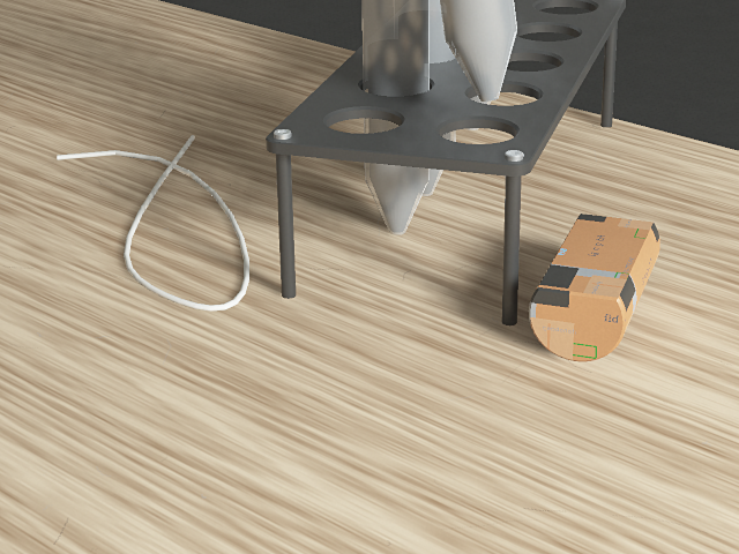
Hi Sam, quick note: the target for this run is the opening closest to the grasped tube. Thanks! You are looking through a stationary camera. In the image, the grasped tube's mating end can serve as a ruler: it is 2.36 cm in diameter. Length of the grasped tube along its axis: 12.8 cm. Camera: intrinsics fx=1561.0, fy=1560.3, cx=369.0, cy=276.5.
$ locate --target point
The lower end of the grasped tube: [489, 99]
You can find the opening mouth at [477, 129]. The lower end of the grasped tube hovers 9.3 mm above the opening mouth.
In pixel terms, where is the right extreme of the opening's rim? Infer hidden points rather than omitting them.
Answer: [516, 130]
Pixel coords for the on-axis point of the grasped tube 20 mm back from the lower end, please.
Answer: [481, 38]
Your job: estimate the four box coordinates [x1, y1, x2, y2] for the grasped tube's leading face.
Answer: [480, 97, 498, 101]
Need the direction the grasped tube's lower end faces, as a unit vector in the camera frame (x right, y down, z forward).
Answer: [0.15, 0.95, 0.27]
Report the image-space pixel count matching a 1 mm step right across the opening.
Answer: 3.1
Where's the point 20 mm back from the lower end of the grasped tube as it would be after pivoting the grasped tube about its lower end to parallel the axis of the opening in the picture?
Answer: [490, 39]
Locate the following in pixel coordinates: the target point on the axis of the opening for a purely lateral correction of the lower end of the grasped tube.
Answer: [478, 102]
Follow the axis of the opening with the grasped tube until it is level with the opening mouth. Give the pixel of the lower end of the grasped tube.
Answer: [488, 126]
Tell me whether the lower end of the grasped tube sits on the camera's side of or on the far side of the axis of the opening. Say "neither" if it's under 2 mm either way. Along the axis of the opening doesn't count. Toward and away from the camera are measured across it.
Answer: Far side
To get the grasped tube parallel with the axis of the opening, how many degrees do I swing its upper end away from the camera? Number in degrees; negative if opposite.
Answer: -8.6
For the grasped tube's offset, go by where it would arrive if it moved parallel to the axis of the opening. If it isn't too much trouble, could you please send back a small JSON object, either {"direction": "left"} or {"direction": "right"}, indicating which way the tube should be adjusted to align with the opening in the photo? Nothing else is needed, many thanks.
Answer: {"direction": "left"}
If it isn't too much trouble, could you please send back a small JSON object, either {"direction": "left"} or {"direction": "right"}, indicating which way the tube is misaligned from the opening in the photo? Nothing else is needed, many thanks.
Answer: {"direction": "right"}
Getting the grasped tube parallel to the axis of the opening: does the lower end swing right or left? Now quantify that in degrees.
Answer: 8.2° left
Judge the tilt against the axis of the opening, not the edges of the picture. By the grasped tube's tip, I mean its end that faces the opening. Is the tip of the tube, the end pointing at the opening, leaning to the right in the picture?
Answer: Yes
